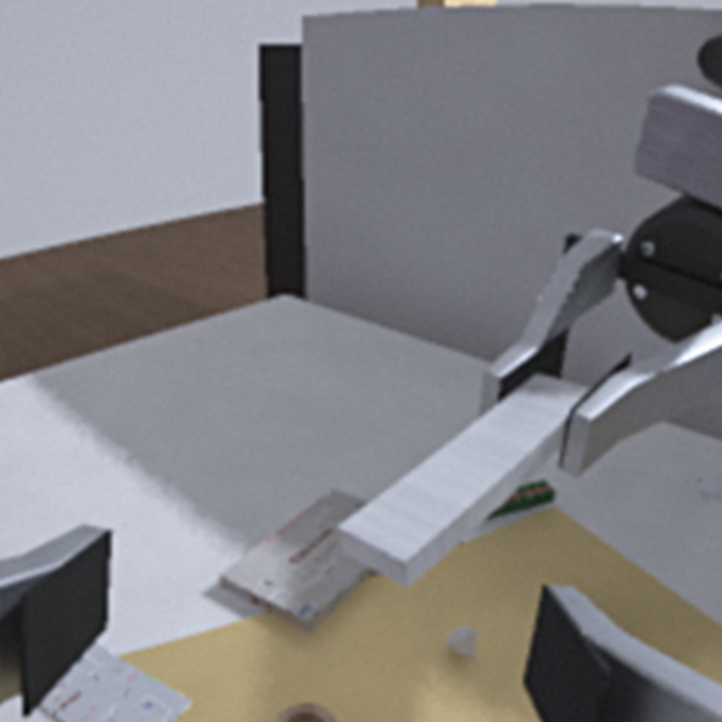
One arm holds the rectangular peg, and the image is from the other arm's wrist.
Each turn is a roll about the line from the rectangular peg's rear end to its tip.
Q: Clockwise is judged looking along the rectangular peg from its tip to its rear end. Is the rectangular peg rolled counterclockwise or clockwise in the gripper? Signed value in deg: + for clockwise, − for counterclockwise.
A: -10
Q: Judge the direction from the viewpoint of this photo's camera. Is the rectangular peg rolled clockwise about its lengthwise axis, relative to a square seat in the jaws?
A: No
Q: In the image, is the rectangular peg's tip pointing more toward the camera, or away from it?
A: Toward
